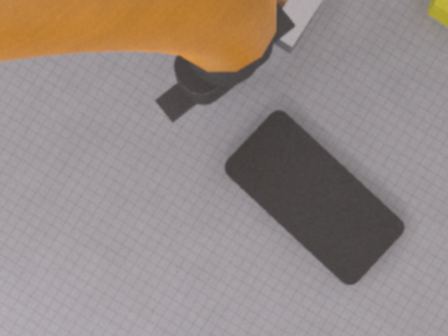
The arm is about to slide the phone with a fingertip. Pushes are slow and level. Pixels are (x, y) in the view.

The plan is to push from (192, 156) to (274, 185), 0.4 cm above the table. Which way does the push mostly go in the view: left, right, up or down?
right

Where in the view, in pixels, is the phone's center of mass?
(313, 197)

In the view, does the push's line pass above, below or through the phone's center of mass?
Through it

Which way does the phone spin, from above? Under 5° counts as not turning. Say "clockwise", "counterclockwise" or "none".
none
